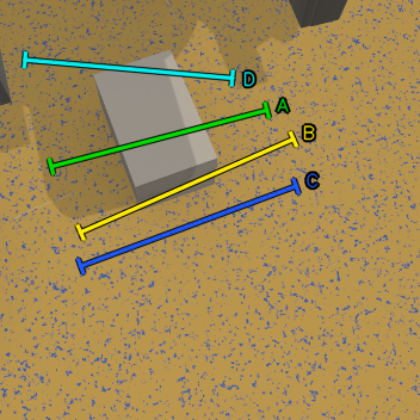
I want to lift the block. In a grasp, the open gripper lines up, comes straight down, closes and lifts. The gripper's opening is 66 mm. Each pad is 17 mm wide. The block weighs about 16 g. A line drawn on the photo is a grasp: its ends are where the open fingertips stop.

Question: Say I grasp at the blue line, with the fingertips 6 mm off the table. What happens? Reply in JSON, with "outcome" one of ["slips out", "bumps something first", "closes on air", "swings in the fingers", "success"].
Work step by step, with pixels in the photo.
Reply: Open fingertips: (80, 266) and (296, 186)
Way in: clear.
Between the pads: nothing. They close 2 mm to the side of it.
Answer: {"outcome": "closes on air"}
